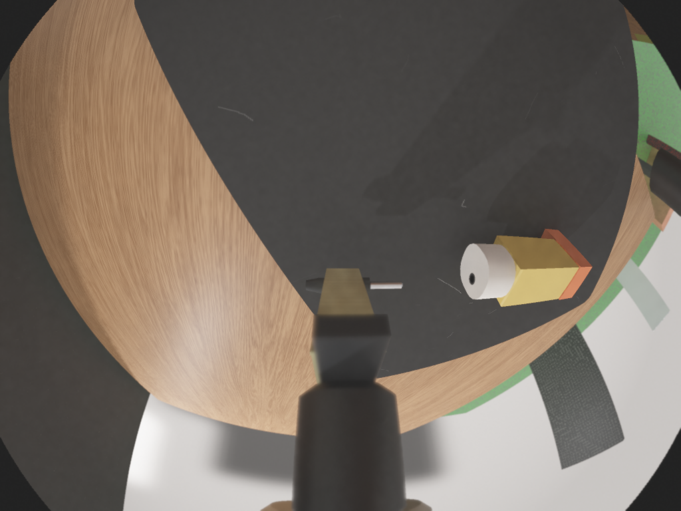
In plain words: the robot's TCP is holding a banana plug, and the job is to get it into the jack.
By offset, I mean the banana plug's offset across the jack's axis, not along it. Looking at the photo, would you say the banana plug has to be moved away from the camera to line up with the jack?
No
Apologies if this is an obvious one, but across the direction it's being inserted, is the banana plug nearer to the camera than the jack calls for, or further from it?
further
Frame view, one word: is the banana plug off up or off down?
down
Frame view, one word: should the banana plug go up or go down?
up
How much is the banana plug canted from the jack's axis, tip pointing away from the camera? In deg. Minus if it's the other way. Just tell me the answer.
0
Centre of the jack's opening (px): (472, 278)
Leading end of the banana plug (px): (402, 284)
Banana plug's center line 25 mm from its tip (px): (356, 285)
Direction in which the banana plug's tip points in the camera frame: [1.00, 0.00, 0.00]
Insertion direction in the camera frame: [1.00, 0.00, 0.00]
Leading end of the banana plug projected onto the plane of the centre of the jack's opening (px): (466, 282)
